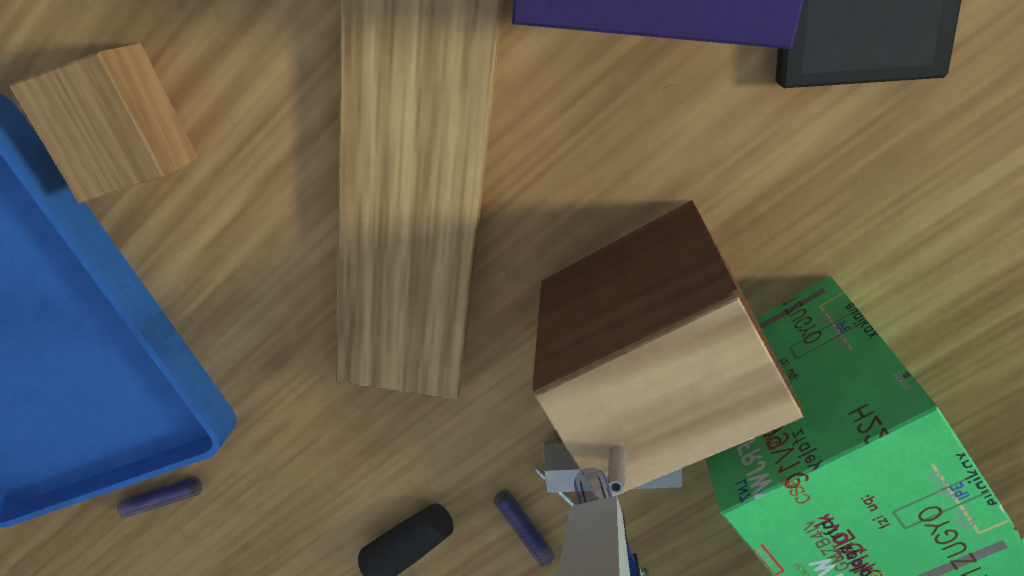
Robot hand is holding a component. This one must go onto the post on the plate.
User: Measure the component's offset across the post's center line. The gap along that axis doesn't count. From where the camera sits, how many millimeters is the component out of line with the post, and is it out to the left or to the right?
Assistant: 5.6 mm, to the left
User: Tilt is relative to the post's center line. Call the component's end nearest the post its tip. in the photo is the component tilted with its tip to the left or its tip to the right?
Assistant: left
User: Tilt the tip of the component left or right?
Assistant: Right
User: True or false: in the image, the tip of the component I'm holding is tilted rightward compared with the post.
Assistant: False
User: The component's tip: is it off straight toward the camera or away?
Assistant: Away, by 8.6°.
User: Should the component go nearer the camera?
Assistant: No
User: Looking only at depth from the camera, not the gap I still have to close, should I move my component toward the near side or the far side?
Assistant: Toward the far side.
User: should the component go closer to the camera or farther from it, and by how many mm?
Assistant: farther from the camera, 0.9 mm
